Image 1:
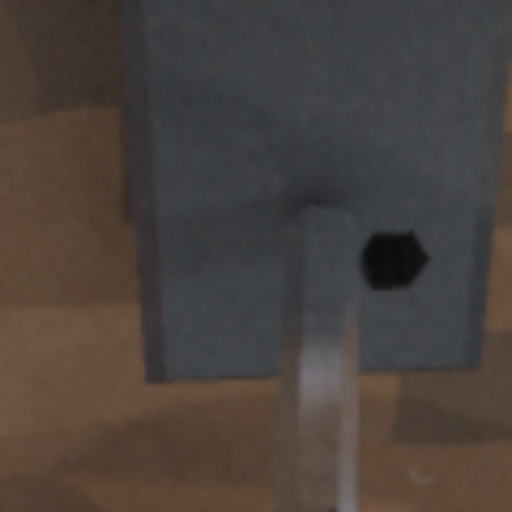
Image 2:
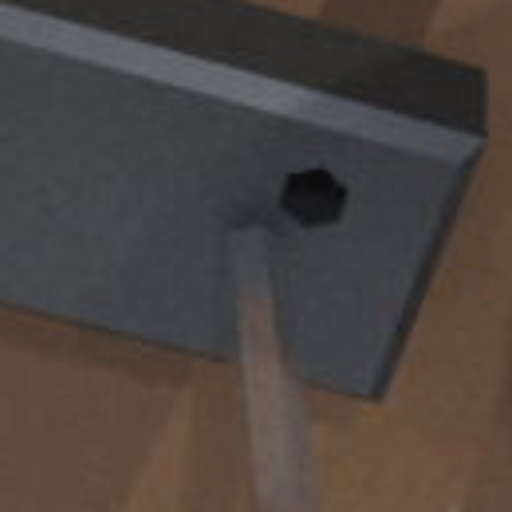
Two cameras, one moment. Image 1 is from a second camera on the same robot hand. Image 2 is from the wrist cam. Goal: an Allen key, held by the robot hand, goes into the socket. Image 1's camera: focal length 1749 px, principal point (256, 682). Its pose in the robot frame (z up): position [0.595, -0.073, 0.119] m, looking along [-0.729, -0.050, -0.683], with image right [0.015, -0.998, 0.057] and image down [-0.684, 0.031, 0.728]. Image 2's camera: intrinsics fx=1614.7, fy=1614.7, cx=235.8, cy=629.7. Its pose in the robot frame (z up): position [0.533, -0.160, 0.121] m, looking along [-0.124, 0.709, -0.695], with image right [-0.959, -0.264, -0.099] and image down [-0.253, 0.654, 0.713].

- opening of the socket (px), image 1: (391, 261)
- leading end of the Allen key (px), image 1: (323, 227)
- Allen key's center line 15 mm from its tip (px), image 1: (318, 380)
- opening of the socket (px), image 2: (313, 198)
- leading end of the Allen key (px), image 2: (251, 247)
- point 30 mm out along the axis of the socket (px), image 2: (284, 430)
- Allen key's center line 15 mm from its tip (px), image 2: (266, 377)
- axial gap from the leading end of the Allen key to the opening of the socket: 1 mm
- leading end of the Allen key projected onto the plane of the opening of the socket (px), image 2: (252, 241)
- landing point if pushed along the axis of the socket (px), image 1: (322, 221)

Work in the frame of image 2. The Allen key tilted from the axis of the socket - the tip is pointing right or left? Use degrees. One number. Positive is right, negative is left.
-10.6

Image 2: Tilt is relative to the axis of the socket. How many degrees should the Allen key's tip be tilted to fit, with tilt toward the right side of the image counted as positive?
10.6°

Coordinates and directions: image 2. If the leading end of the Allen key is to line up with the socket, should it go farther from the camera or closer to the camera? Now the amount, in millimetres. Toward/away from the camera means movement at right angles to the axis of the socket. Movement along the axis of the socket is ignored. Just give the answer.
5 mm closer

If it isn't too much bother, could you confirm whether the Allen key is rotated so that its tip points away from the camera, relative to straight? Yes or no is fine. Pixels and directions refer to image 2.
No

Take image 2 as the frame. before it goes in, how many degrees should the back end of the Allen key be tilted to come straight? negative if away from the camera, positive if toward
+7.4°
